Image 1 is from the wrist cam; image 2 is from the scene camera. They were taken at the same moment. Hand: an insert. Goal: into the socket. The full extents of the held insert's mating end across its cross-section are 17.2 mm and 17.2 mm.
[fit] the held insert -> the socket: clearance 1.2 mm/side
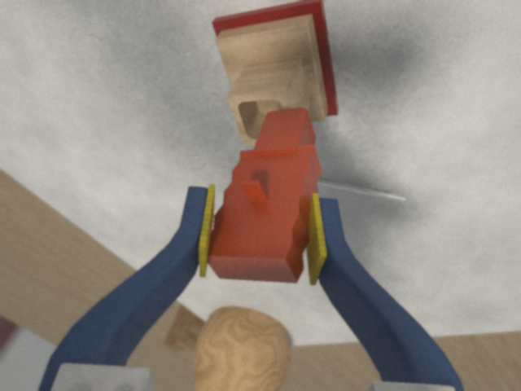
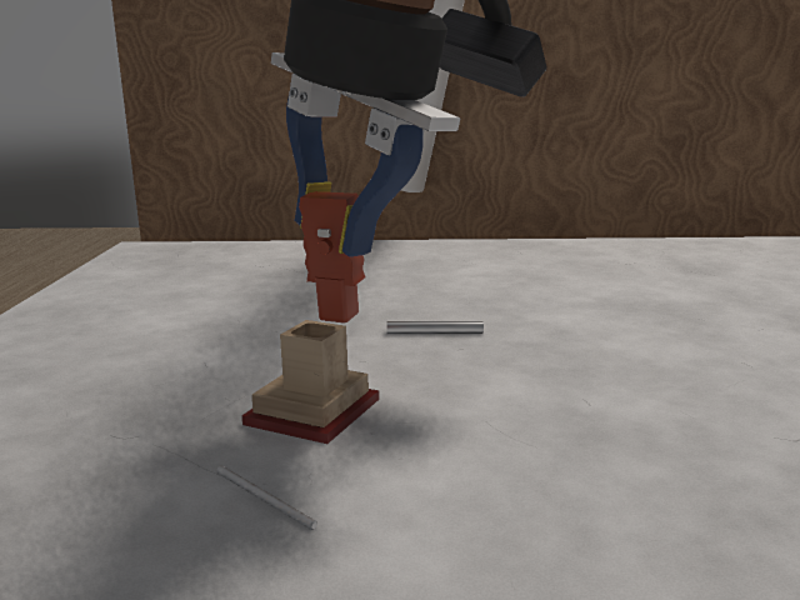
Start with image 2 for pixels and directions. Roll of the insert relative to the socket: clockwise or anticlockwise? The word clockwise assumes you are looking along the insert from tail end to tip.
Anticlockwise
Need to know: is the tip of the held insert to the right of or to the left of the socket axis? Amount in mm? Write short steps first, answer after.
Tip at [339, 316], socket at [313, 330]
Gap along the axis ≈ 9.3 mm
Pushed straight in, it lands at [340, 332]
Its miss has a component of 26.4 px to the right
Scale that way ≈ 1.87 px/mm
Offset = 26.4 / 1.87 = 14.1 mm
=> Right, 14.1 mm
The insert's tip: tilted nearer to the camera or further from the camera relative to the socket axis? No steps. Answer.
Further
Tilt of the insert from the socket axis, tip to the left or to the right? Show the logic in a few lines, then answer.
Tip at [339, 316]
50 mm back along its center line: [331, 225]
If it were straight, that would be at [335, 223]
The difference has a component of 3.9 px to the left
At about 1.97 px/mm, that's 3.9 / 1.97 = 2.0 mm
Its tail end leans asin(2.0 / 50) = 2° that way, so its tip points to the right
=> Right
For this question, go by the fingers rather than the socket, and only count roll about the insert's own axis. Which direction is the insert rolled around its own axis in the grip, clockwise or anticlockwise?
Anticlockwise
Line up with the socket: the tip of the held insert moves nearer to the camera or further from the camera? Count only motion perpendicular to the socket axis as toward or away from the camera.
Further
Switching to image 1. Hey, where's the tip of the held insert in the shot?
[291, 125]
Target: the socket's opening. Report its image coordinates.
[263, 120]
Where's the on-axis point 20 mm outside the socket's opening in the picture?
[250, 149]
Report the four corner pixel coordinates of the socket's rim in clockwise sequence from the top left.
[235, 102], [279, 98], [289, 137], [248, 140]
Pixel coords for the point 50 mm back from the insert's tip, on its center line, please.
[261, 226]
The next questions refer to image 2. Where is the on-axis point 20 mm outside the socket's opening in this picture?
[311, 294]
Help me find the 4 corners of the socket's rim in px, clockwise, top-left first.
[288, 333], [307, 322], [338, 326], [319, 338]
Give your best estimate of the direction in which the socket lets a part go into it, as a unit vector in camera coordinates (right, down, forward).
[0.02, 0.95, 0.30]
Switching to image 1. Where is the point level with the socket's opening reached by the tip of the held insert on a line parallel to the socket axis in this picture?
[296, 112]
